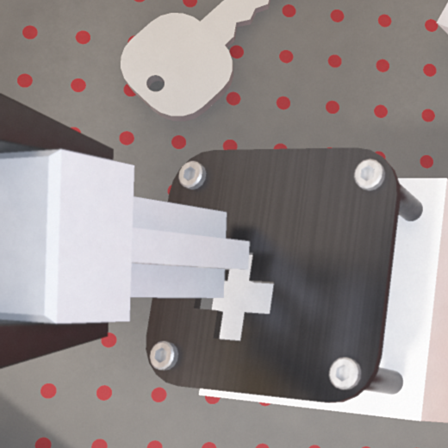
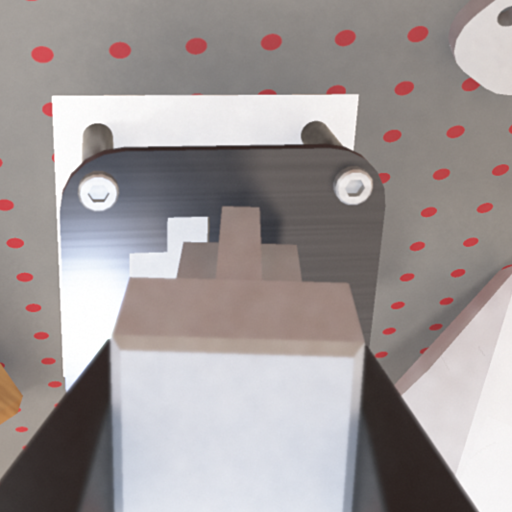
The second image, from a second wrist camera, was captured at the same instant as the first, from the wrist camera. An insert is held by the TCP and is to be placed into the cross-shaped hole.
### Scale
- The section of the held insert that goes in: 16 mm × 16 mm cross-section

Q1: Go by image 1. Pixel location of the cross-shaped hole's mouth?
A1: (233, 295)

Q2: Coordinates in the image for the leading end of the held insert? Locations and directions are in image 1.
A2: (216, 255)

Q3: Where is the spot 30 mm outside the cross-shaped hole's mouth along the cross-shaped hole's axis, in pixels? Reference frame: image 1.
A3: (124, 261)

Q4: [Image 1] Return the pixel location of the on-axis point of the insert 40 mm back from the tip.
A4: (32, 239)

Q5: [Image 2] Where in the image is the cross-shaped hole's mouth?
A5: (187, 269)

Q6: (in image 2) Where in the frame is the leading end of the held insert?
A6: (239, 258)

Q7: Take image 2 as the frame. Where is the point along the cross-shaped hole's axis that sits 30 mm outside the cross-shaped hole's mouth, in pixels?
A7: (214, 393)

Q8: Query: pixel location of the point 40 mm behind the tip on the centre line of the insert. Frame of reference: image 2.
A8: (235, 416)

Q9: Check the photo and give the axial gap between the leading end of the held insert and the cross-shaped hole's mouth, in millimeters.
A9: 2.7 mm

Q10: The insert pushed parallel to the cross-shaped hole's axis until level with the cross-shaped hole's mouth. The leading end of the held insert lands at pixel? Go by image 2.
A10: (236, 249)

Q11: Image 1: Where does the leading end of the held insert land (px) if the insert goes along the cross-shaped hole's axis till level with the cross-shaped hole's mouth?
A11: (224, 258)

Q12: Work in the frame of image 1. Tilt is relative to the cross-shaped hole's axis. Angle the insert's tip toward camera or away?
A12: away

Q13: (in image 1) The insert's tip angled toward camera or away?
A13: toward

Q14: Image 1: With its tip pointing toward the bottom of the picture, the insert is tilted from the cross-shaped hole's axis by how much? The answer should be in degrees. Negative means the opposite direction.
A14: -11

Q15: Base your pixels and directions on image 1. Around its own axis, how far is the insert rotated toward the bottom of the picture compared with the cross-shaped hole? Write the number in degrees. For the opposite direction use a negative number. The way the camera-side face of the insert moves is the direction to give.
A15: -1

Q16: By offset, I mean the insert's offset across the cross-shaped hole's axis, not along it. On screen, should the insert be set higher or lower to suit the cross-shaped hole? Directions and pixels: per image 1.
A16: lower

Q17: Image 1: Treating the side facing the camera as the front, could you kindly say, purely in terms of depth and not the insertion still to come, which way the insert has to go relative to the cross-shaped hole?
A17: Toward the front

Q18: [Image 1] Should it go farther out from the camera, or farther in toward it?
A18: Farther in toward the camera, 4.7 mm.
